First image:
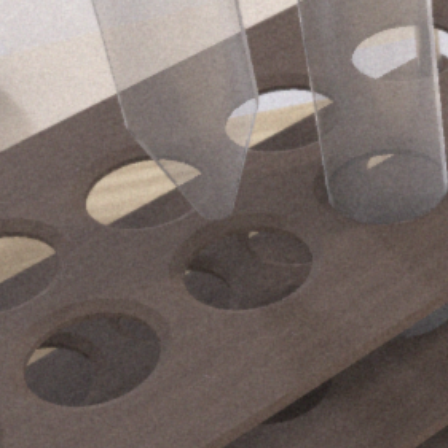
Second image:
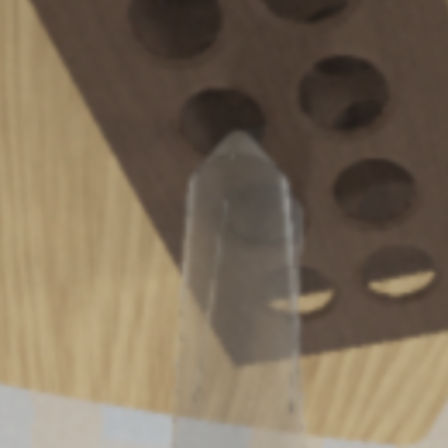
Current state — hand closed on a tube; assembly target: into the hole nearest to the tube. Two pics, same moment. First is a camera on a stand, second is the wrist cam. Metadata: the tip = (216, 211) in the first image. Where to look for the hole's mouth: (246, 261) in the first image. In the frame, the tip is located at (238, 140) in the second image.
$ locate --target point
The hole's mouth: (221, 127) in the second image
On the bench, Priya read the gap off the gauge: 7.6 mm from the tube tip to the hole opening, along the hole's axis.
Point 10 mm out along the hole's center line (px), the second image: (217, 153)
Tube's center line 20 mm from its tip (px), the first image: (189, 98)

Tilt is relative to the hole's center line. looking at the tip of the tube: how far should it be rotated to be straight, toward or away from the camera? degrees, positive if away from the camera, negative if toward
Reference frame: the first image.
+5°

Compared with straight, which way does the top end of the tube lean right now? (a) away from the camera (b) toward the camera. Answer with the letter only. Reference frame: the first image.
a
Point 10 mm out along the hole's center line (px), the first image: (235, 211)
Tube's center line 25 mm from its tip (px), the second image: (238, 215)
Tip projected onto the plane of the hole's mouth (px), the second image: (241, 120)

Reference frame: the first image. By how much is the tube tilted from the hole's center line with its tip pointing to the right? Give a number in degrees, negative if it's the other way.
1
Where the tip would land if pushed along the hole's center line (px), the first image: (225, 249)

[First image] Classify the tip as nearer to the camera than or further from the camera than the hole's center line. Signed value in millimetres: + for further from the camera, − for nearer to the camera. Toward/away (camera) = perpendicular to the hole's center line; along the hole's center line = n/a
4.1

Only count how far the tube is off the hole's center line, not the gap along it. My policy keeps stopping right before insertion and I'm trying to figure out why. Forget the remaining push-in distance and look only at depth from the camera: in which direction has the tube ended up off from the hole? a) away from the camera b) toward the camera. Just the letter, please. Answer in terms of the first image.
a
